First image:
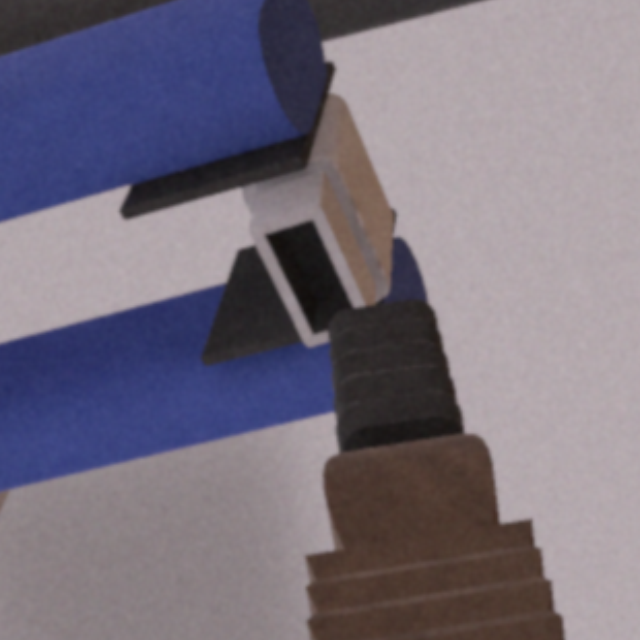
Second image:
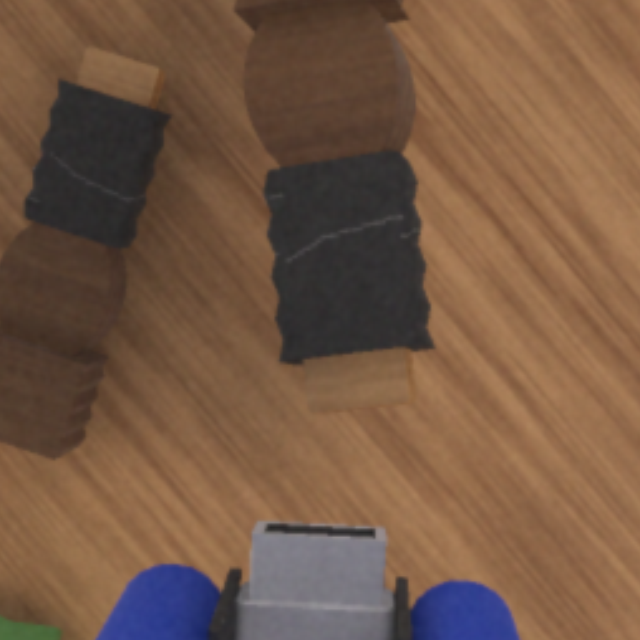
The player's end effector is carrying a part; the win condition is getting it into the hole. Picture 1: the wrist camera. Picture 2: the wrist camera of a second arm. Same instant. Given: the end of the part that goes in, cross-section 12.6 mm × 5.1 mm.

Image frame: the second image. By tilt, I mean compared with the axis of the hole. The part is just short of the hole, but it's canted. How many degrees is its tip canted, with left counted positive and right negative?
-8.9°
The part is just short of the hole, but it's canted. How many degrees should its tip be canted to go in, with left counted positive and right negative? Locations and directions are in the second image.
+8.9°
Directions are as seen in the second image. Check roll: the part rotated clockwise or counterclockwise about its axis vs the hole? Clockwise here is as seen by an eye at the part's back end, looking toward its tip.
Clockwise
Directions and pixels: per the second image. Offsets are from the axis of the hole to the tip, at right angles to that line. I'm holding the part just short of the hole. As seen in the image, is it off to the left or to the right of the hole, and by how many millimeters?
To the right, 4.3 mm
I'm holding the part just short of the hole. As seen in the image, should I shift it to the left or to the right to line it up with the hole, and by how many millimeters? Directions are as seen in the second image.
To the left, 4.3 mm
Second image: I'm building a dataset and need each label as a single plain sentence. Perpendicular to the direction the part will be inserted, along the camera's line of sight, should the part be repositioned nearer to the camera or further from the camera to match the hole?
It should be repositioned nearer to the camera.
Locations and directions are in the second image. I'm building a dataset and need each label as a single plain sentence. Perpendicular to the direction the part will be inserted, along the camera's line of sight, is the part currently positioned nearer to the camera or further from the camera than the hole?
It is positioned further from the camera.
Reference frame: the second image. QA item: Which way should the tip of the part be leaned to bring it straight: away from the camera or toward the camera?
The tip should be leaned 9.2° away from the camera.
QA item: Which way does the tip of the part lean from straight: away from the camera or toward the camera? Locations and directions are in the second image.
The tip leans 9.2° toward the camera.
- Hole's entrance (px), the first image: [313, 278]
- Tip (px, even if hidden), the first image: [388, 368]
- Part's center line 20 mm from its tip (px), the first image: [404, 460]
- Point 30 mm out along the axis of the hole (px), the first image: [290, 457]
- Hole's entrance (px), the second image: [320, 530]
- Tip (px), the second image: [363, 408]
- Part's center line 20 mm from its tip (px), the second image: [346, 247]
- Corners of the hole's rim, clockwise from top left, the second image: [267, 523], [375, 529], [375, 538], [263, 532]
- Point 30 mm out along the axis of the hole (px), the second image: [334, 275]
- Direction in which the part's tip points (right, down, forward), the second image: [0.10, 0.99, -0.09]
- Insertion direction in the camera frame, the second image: [-0.06, 1.00, 0.07]
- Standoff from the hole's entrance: 13.9 mm
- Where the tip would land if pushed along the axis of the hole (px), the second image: [356, 520]
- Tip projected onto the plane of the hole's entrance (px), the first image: [392, 292]
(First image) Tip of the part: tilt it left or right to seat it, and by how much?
Right by 4.2°
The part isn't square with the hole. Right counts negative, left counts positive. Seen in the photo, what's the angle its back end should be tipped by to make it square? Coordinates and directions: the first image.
4.2°
